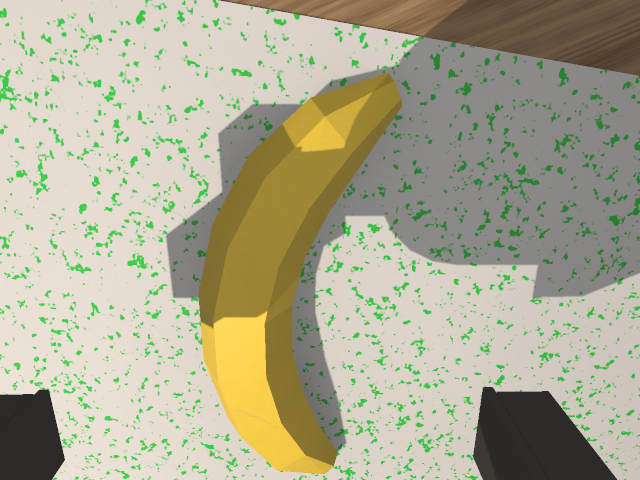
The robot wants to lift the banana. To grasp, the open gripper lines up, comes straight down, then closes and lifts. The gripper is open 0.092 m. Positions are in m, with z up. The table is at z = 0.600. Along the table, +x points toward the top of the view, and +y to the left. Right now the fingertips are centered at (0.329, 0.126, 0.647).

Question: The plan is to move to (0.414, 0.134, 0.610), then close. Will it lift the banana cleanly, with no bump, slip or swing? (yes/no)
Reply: no

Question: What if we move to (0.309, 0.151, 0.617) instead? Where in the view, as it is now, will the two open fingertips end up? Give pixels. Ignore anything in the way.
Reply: (39, 407) and (349, 405)

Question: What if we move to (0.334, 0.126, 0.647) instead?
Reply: (53, 405) and (479, 402)

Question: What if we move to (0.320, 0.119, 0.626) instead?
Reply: (129, 397) and (468, 395)

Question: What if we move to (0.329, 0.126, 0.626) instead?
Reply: (102, 367) and (449, 365)
